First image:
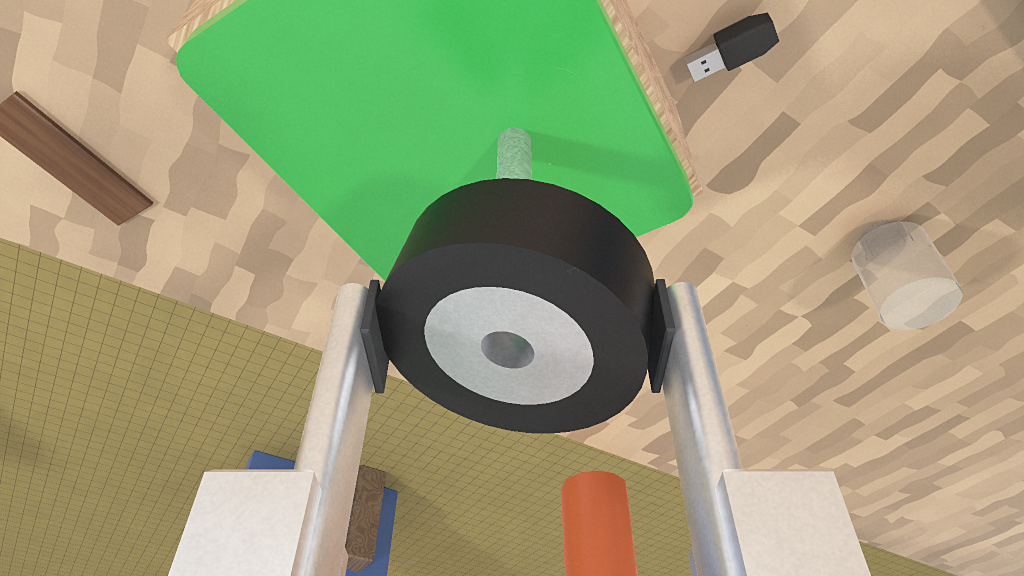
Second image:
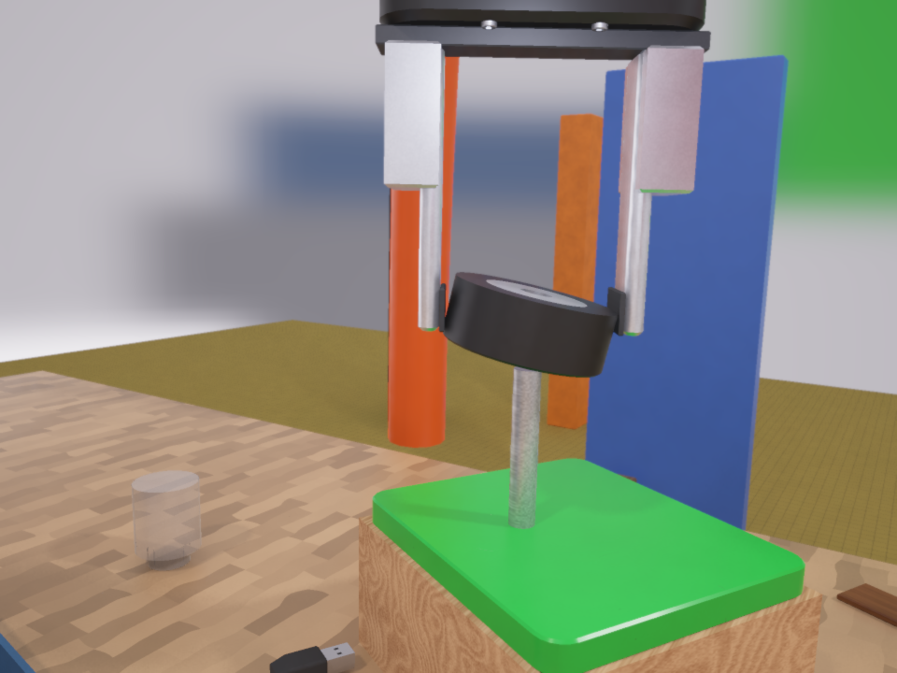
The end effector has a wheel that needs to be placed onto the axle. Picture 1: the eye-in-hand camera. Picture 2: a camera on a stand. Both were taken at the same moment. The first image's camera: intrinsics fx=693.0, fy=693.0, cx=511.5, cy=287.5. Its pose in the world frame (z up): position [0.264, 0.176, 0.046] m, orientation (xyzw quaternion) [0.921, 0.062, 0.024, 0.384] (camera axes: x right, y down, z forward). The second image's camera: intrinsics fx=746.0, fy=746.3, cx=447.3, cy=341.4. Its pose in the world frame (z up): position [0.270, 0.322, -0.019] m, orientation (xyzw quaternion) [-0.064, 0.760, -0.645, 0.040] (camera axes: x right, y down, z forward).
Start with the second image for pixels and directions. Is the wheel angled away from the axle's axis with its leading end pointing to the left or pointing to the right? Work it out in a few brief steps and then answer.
Leading end at (521, 351)
20 mm back along its center line: (535, 295)
If it were straight, that would be at (523, 293)
The difference has a component of 12.6 px to the right
At about 2.97 px/mm, that's 12.6 / 2.97 = 4.2 mm
Its rear end leans asin(4.2 / 20) = 12° that way, so its leading end points to the left
Answer: left
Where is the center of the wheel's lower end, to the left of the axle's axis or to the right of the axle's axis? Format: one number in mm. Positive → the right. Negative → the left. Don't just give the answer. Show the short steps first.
Leading end at (521, 351), axle at (527, 368)
Gap along the axis ≈ 7.1 mm
Pushed straight on, it lands at (520, 372)
Its miss has a component of 7.1 px to the left
Scale that way ≈ 2.88 px/mm
Offset = 7.1 / 2.88 = 2.5 mm
Answer: -2.5
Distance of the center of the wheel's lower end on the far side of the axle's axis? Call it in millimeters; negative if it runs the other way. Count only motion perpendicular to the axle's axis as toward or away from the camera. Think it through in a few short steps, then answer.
The second image: leading end at (521, 351), axle at (527, 368)
The first image: leading end at (527, 281), axle at (514, 278)
Let g be the gap along the axis, d the offset away from the second image's camera, and s the offset to the right in the second image
s ≈ -2.5 mm
In the second image it looks 5.7 mm out along the axis: 0.98 g + 0.2 d = 5.7
In the first image it looks 0.5 mm out along the axis: 0.7 g + 0.71 d - 0.07 s = 0.5
Solving: g = 7.2 mm, d = -6.6 mm
Answer: -6.6
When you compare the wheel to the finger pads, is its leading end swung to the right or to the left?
left
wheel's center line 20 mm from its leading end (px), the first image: (508, 347)
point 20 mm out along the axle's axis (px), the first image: (513, 343)
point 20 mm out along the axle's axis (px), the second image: (529, 312)
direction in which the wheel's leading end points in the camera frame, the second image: [-0.23, 0.96, 0.19]
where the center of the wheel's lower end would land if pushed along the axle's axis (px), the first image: (527, 259)
